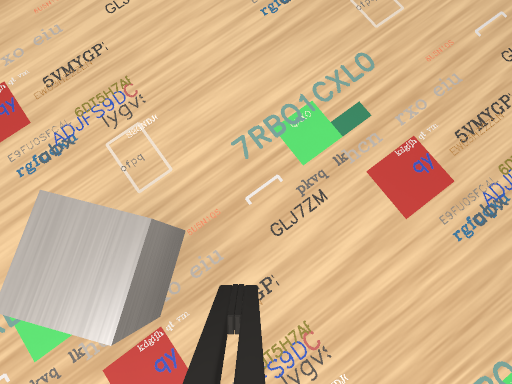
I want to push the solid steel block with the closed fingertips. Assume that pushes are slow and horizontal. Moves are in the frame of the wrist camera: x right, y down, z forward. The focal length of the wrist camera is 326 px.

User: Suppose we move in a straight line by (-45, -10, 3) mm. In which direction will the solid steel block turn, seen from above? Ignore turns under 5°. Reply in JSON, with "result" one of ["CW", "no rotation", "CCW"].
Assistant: {"result": "no rotation"}
